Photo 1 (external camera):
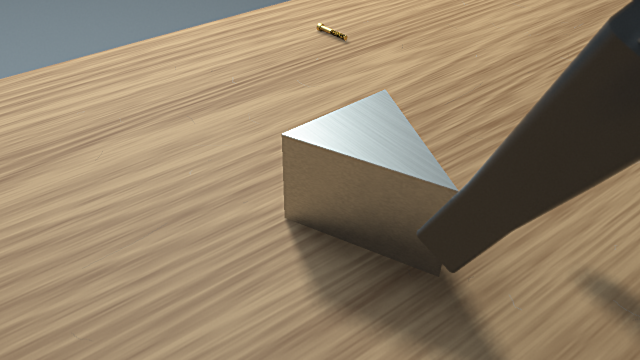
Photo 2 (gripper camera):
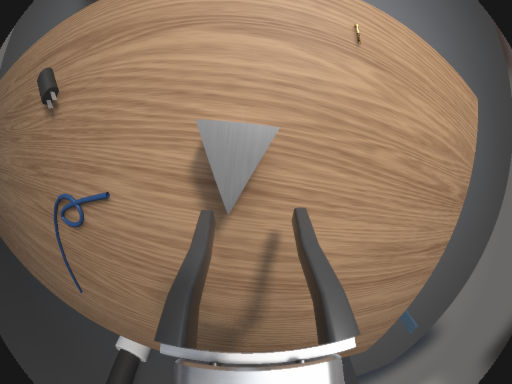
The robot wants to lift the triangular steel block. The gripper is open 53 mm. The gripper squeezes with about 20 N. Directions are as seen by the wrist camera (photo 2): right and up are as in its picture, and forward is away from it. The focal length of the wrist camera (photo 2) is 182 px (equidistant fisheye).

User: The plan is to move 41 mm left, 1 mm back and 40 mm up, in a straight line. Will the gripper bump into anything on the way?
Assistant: Yes.

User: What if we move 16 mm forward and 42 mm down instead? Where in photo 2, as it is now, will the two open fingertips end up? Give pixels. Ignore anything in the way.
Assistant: [221, 266] and [286, 264]

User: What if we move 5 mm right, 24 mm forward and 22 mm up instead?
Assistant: [227, 185] and [293, 184]

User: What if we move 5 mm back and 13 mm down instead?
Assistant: [213, 238] and [293, 236]

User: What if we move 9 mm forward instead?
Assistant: [217, 215] and [290, 214]

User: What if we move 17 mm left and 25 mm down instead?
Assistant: [192, 251] and [266, 251]
